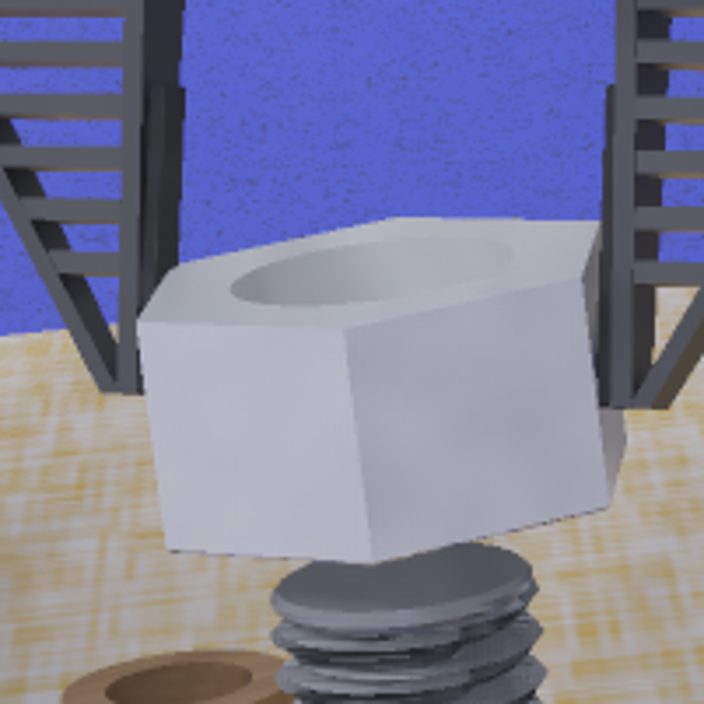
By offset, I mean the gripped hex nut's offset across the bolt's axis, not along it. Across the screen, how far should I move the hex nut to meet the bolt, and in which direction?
0.7 mm to the left
